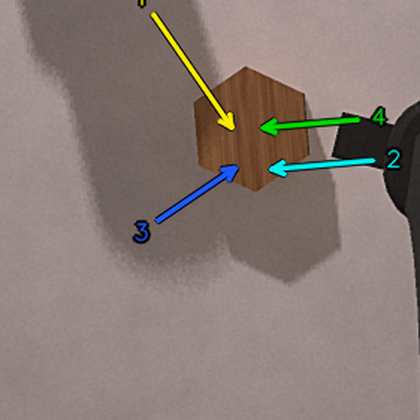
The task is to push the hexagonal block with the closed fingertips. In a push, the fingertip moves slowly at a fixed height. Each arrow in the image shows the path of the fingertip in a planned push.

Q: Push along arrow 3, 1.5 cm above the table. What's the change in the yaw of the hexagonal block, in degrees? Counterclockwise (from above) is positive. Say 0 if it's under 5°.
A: 12
